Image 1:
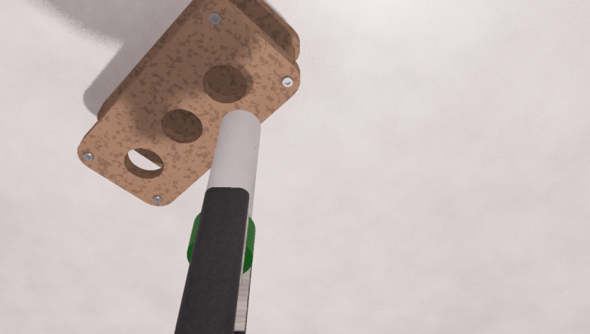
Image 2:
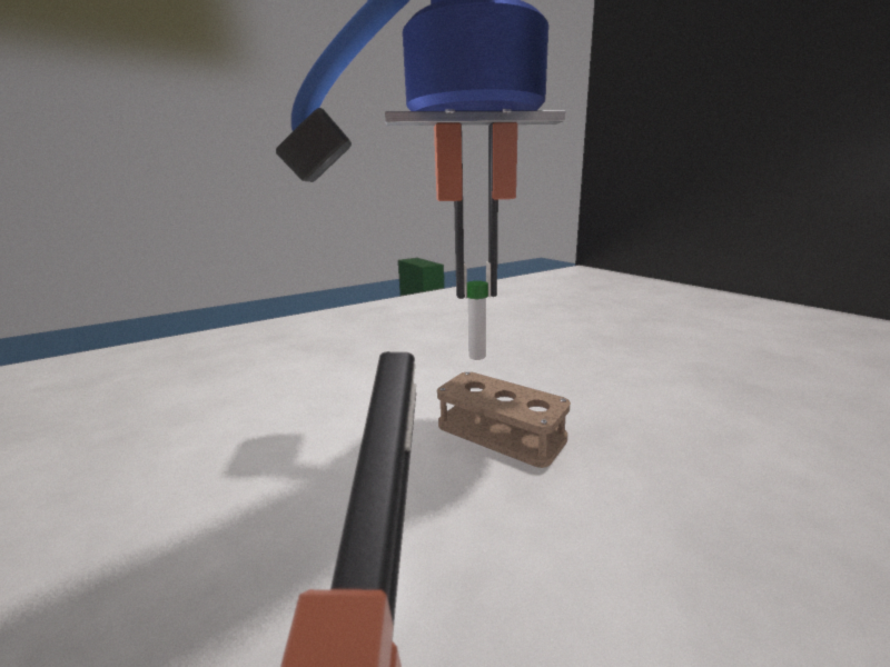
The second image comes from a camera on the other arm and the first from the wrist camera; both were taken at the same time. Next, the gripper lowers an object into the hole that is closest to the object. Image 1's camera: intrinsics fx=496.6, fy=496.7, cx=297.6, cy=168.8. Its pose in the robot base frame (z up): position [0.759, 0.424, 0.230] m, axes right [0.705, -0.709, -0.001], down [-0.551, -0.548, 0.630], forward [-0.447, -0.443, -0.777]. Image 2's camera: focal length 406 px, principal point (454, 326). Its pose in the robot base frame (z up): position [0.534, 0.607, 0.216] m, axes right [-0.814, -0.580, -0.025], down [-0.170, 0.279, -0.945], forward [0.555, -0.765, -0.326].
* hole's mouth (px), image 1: (224, 84)
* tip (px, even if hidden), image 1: (241, 125)
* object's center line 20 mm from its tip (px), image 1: (235, 163)
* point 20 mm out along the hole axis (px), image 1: (217, 115)
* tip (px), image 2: (477, 356)
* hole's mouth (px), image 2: (475, 386)
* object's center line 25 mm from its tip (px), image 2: (477, 324)
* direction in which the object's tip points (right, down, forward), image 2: [0.02, 0.95, 0.33]
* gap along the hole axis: 20.3 mm
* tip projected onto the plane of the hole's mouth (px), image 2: (477, 381)
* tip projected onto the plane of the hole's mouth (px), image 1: (246, 93)
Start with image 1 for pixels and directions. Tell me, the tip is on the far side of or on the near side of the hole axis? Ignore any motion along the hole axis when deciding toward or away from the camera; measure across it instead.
far side
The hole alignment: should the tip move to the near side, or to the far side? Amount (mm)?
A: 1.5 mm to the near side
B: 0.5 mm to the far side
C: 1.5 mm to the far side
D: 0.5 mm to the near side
A
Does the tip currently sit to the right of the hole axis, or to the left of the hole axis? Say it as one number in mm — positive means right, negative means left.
7.9
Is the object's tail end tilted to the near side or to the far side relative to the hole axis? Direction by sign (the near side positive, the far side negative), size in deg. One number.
0
